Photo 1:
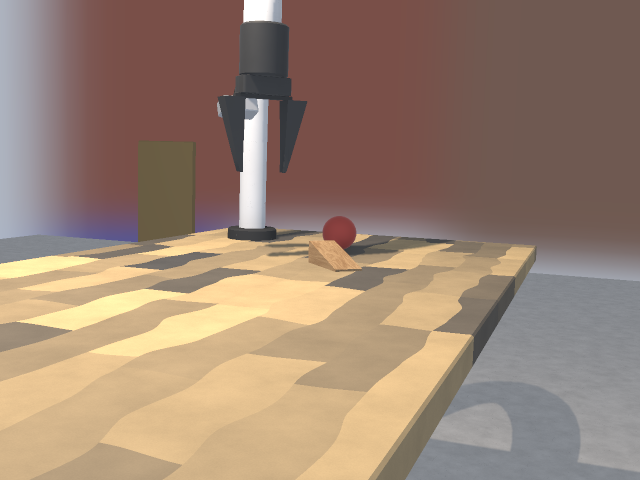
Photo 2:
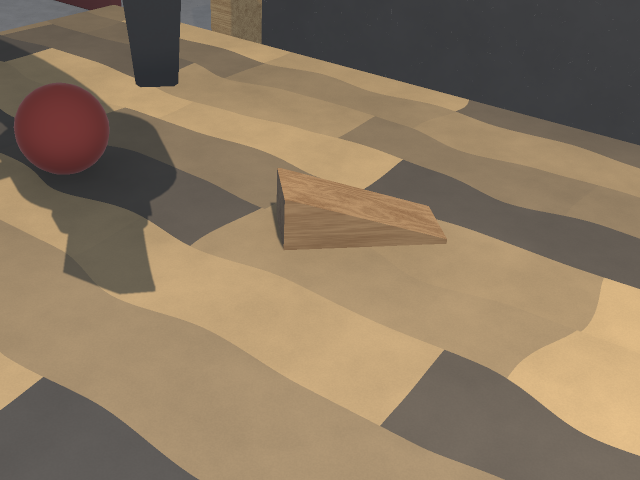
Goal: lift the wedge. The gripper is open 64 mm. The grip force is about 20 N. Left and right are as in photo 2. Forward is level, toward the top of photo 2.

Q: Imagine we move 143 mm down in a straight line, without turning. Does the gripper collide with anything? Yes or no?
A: Yes
